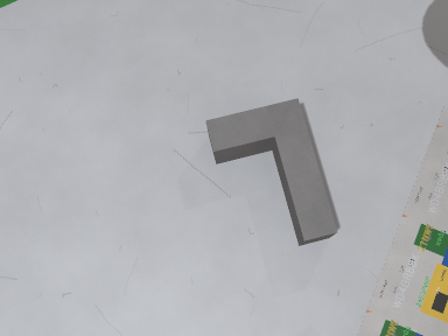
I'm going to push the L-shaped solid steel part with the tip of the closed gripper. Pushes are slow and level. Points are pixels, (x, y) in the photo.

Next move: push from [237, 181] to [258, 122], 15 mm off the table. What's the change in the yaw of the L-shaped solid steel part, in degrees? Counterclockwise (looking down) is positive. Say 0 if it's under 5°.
-34
